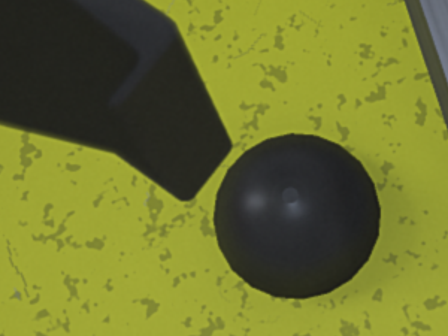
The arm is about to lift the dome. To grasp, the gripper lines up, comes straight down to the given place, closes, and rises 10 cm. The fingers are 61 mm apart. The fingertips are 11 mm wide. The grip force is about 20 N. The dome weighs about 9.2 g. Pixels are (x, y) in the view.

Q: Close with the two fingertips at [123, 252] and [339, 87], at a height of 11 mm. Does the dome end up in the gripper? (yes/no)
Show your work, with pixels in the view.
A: Way in: clear.
The fingers overlap it by 6 mm from their tips.
They meet a corner or a slope.
That's too steep for friction to hold.
Answer: no
